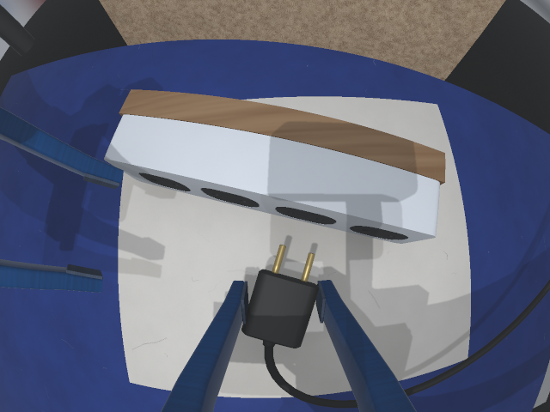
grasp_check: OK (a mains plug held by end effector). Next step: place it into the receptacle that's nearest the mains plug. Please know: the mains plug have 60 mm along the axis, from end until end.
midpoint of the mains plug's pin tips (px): [297, 249]
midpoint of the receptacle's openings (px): [305, 216]
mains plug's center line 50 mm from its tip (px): [275, 323]
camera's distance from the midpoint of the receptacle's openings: 16.1 cm
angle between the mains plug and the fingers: 65°
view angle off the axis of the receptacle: 79°
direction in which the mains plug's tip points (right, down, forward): [0.28, -0.94, 0.19]
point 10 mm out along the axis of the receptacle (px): [302, 231]
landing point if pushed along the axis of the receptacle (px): [305, 217]
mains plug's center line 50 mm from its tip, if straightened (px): [278, 324]

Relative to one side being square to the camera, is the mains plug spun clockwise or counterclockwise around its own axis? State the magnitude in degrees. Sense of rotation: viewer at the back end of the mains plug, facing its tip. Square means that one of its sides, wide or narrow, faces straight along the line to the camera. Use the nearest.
clockwise, 4°

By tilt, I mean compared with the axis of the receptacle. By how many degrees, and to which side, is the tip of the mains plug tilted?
3° to the right

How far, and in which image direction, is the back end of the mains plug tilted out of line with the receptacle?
3° to the left

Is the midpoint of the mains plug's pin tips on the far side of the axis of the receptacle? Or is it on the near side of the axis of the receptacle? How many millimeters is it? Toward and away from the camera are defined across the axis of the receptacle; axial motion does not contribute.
Hard to tell from this view: somewhere between 3.0 mm to the near side and 12.0 mm to the far side. I'd look again from closer, or from another side.

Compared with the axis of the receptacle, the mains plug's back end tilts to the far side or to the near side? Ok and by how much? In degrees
0°

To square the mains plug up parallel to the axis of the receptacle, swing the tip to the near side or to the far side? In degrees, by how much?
0°
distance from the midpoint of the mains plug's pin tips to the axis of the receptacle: 3.2 mm
